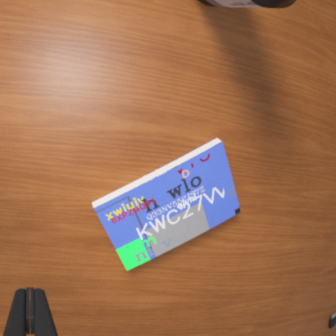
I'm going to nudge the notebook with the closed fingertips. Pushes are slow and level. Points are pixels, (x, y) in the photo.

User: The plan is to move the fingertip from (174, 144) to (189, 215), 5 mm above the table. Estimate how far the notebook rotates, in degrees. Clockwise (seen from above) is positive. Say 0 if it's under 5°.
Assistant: 33
